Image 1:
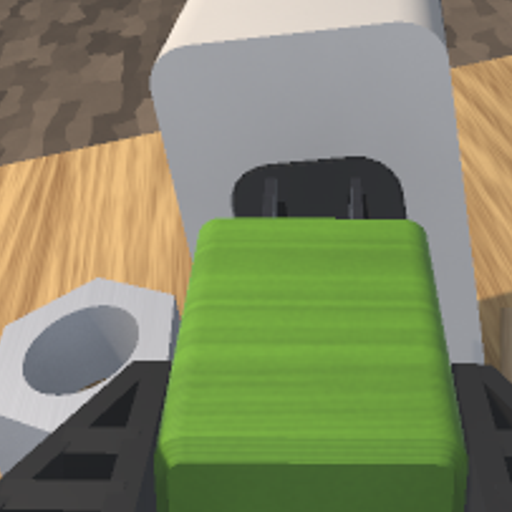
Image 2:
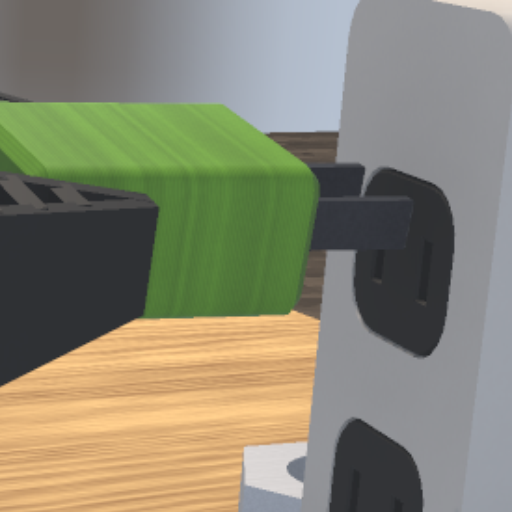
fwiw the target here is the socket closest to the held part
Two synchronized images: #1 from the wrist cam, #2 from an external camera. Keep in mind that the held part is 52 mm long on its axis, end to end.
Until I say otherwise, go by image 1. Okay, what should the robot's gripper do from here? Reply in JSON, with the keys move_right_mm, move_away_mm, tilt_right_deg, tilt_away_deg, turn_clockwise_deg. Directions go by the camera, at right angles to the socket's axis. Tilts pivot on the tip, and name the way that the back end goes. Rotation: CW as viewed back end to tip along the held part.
{"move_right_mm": 1.5, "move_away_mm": 6.9, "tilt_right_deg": -4, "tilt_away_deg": 1, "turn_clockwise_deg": -9}
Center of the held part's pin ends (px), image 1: [313, 194]
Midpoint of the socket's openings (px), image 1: [320, 219]
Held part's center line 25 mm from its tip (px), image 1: [312, 315]
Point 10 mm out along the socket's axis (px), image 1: [315, 263]
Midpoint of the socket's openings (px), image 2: [400, 260]
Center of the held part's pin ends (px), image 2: [383, 205]
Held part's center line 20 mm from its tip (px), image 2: [238, 206]
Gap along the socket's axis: 3 mm
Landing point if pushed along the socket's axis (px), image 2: [407, 205]
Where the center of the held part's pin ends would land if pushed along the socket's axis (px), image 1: [314, 181]
